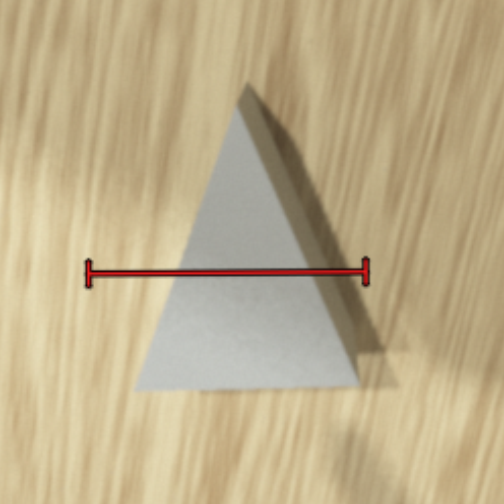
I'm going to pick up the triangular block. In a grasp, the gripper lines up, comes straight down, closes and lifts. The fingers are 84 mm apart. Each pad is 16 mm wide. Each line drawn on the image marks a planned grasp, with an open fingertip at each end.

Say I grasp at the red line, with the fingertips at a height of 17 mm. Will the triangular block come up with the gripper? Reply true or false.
true
